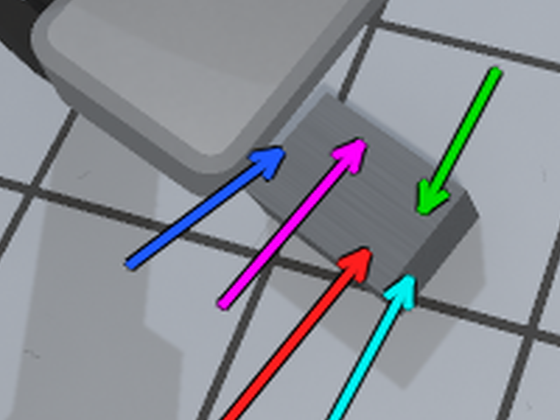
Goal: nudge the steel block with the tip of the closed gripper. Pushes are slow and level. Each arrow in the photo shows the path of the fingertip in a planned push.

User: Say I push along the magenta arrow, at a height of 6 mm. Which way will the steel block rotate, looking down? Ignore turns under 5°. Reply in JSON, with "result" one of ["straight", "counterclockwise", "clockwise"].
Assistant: {"result": "clockwise"}
